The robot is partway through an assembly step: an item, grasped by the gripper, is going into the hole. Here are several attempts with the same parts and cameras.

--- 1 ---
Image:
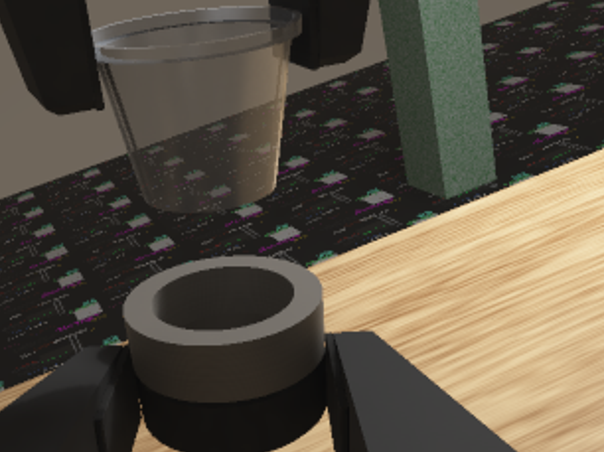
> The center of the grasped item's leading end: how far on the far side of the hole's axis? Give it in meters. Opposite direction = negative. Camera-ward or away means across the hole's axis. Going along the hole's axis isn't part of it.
0.0000

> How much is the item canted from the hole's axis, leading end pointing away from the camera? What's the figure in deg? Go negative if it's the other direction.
0

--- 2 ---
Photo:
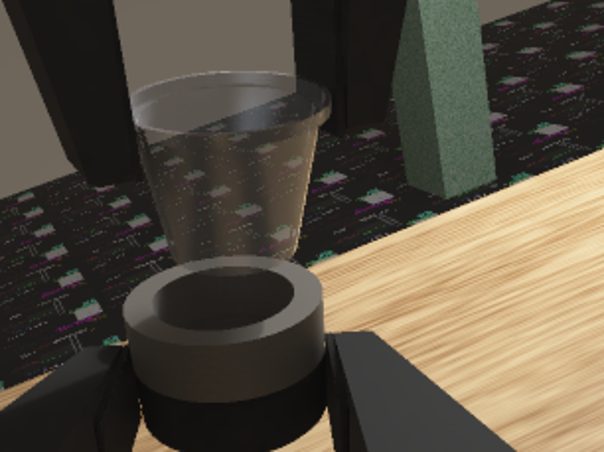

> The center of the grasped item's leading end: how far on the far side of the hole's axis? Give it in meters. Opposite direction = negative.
0.0011

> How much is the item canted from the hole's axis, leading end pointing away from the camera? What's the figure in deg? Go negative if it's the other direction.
4

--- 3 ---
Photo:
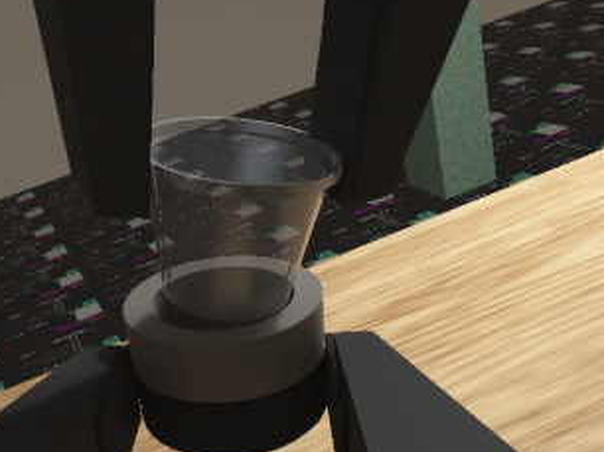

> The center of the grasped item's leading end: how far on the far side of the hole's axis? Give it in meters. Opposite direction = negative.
-0.0023

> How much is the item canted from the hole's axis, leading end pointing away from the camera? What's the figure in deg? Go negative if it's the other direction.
2
